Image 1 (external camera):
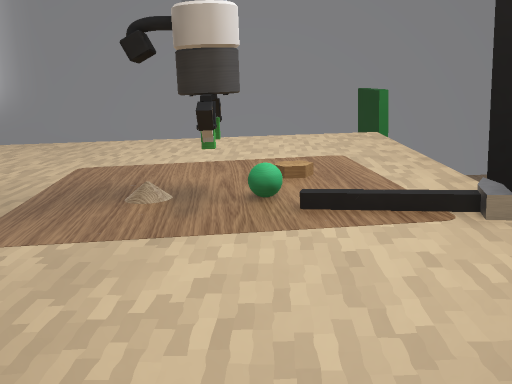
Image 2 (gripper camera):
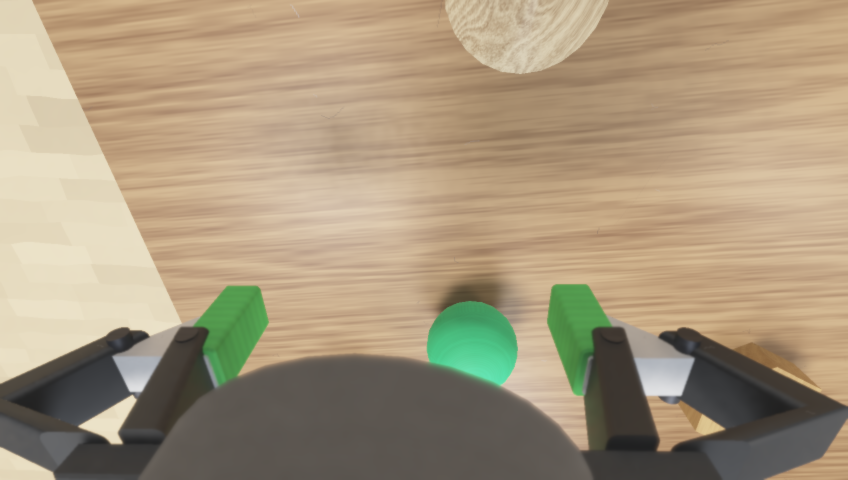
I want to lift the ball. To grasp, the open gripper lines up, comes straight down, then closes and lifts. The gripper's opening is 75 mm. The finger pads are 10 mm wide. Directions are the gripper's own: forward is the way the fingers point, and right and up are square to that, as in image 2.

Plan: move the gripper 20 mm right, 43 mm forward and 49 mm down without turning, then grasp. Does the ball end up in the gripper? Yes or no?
Yes

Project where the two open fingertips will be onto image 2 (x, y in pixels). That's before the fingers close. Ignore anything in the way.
[378, 338] and [560, 338]

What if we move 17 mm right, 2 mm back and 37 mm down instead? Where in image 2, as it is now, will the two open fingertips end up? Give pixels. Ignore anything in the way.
[344, 409] and [596, 411]

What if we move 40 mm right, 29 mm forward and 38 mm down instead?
[422, 342] and [629, 342]

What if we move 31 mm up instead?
[238, 197] and [563, 192]

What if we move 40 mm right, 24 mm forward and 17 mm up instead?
[416, 209] and [675, 206]
